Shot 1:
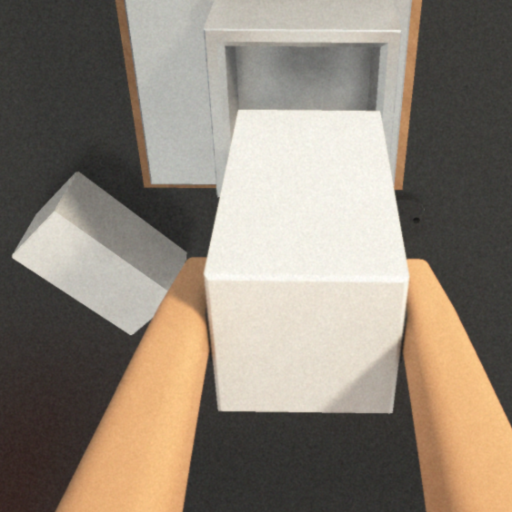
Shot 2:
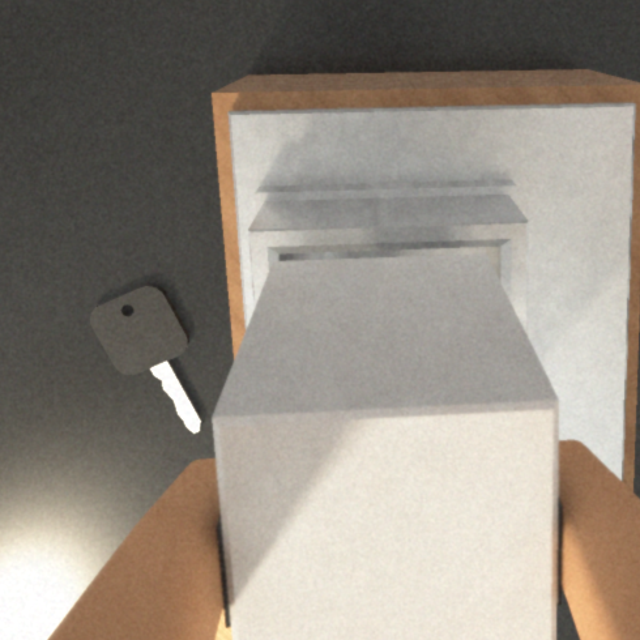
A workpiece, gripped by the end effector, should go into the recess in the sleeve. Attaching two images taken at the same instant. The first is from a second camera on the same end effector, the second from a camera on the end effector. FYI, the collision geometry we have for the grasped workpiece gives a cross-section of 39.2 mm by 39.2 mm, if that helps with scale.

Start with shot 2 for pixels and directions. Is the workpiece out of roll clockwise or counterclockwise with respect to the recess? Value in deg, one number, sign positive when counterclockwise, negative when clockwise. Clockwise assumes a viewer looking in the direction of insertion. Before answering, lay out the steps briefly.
Across its leading end, its midline runs from [284, 361] to [482, 352]
Matched to the recess, that would run from [284, 361] to [482, 352]
So it's rolled about 0°
Answer: 0
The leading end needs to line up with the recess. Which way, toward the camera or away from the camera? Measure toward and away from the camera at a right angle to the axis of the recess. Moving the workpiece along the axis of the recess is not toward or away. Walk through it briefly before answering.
Shot 2: leading end at [384, 356], recess at [394, 357]
Shot 1: leading end at [308, 170], recess at [302, 121]
Let g be the gap along the axis, d the offset away from shot 2's camera, and s the offset to the right in shot 2
s ≈ -2.0 mm
In shot 2 it looks -0.4 mm out along the axis: 0.33 g + 0.94 d + 0.01 s = -0.4
In shot 1 it looks 14.4 mm out along the axis: 0.43 g - 0.9 d + 0.03 s = 14.4
Solving: g = 18.9 mm, d = -7.0 mm
Answer: Away
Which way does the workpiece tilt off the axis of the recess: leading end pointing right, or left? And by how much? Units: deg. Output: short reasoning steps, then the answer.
Leading end at [384, 356]
50 mm back along its center line: [390, 471]
If it were straight, that would be at [388, 472]
The difference has a component of 1.5 px right
At about 7.05 px/mm, that's 1.5 / 7.05 = 0.2 mm
Its back end leans asin(0.2 / 50) = 0° that way
Answer: 0°
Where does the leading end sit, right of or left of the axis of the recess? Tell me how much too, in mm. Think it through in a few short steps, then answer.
Leading end at [384, 356], recess at [394, 357]
Gap along the axis ≈ 18.8 mm
Pushed straight in, it lands at [383, 326]
Its miss has a component of 9.6 px left
Scale that way ≈ 4.78 px/mm
Offset = 9.6 / 4.78 = 2.0 mm
Answer: Left, 2.0 mm
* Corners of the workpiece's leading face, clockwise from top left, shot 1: [241, 111], [376, 112], [368, 224], [247, 222]
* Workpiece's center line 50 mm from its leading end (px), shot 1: [306, 275]
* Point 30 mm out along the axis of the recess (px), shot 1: [301, 168]
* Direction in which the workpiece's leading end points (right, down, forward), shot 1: [0.01, -0.60, 0.80]
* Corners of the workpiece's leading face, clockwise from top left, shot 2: [278, 264], [481, 257], [483, 442], [291, 452]
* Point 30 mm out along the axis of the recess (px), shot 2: [398, 412]
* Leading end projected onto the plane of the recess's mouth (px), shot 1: [308, 141]
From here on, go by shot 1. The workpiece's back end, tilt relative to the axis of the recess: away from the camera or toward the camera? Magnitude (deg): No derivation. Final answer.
0°
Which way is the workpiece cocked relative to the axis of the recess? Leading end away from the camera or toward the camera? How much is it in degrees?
0°
